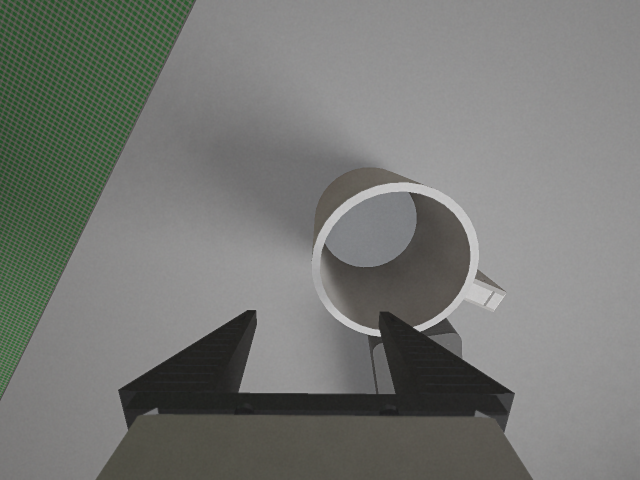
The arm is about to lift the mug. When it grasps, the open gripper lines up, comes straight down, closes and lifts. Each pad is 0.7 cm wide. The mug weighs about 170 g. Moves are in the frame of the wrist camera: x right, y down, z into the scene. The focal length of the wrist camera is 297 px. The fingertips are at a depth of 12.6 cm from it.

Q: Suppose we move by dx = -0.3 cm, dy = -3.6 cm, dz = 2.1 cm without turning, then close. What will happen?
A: It's held firmly, and lifts cleanly.
